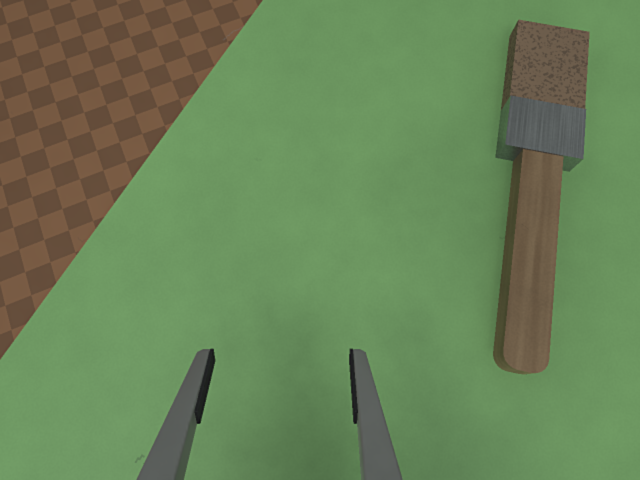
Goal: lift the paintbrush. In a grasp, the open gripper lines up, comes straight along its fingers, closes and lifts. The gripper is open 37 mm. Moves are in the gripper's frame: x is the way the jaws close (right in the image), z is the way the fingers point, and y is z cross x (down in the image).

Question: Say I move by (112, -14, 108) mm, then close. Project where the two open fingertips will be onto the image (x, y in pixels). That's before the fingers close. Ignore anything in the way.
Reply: (506, 153) and (589, 153)

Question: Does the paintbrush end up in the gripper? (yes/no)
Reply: no

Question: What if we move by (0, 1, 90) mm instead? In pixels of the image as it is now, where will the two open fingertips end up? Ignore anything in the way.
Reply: (252, 203) and (338, 203)

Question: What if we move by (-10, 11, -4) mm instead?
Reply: (182, 392) and (314, 392)

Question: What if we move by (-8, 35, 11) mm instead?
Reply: (208, 405) and (319, 405)
